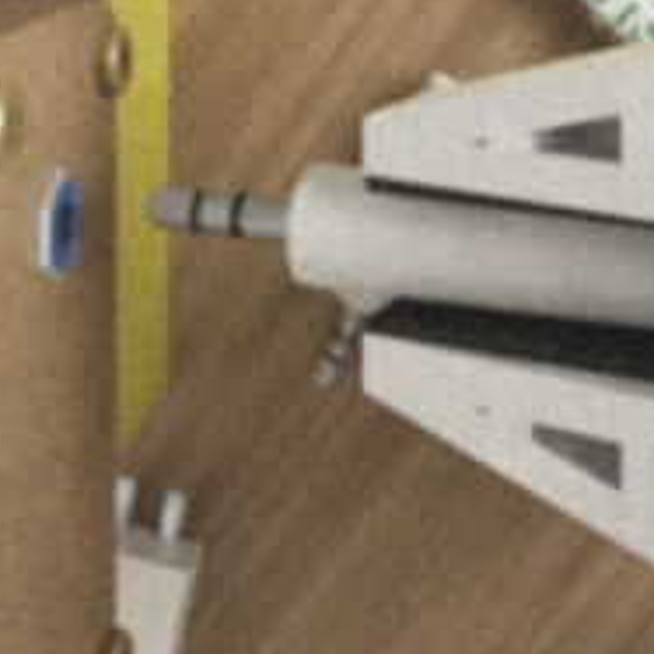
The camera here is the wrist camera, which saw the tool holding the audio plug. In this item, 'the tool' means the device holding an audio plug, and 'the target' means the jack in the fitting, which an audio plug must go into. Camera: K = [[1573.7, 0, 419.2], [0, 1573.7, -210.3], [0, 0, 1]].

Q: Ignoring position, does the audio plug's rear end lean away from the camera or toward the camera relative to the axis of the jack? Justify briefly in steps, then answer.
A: If it were straight, the audio plug would be seen about 74° from end-on
It's seen about 63° from end-on
Its rear end leans 74 - 63 = 11° toward the camera, so its tip points away from the camera
Answer: toward
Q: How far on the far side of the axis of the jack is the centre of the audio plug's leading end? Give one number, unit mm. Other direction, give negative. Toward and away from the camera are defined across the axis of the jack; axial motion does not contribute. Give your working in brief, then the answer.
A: Tip at [152, 205], jack at [64, 224]
Gap along the axis ≈ 7.9 mm
Pushed straight in, it lands at [58, 202]
Its miss has a component of 7.3 px toward the camera
Scale that way ≈ 3.94 px/mm
Offset = 7.3 / 3.94 = 1.9 mm
Answer: -1.9
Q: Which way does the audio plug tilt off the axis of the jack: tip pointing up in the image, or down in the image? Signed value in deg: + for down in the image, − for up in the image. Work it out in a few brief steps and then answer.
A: Tip at [152, 205]
30 mm back along its center line: [506, 245]
If it were straight, that would be at [519, 216]
The difference has a component of 29.5 px down in the image
At about 13.36 px/mm, that's 29.5 / 13.36 = 2.2 mm
Its rear end leans asin(2.2 / 30) = 4° that way, so its tip points up in the image
Answer: -4
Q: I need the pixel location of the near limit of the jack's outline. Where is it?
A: [56, 224]
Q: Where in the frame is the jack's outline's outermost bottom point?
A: [62, 248]
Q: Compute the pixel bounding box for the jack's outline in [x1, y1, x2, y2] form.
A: [56, 201, 71, 247]
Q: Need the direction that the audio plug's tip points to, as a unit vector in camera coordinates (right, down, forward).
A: [-0.95, -0.02, 0.32]
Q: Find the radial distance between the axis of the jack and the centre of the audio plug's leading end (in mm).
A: 2.6 mm
